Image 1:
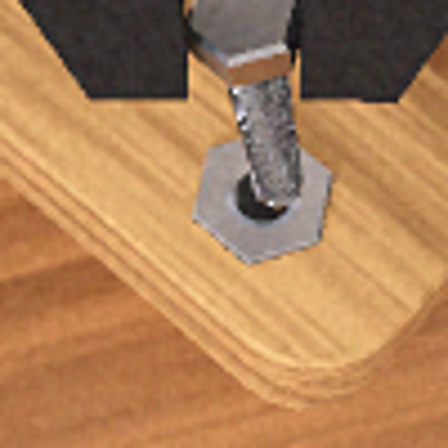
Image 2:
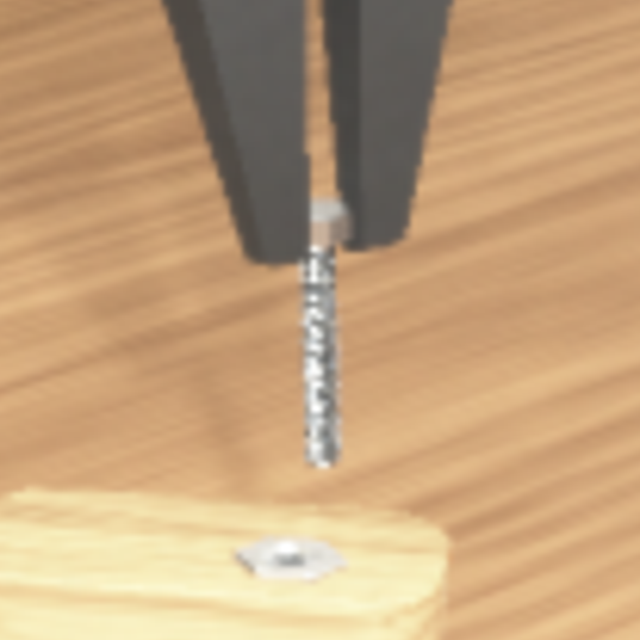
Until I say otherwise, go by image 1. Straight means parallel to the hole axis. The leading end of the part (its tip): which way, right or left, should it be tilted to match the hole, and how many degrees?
Left, 6°
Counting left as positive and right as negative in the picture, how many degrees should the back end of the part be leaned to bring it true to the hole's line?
-6°
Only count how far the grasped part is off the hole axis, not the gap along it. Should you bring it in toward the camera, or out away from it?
Out away from it
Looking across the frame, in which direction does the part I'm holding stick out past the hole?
To the right.
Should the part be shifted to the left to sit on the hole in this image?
Yes
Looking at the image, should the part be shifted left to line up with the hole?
Yes
